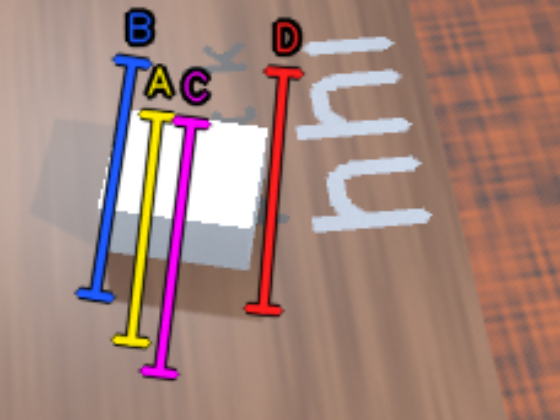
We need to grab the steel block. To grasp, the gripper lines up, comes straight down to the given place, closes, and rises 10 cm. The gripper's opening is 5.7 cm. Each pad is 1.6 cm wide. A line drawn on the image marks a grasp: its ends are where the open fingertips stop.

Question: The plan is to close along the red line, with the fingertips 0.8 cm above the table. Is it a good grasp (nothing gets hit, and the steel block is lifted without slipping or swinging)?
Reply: Yes.
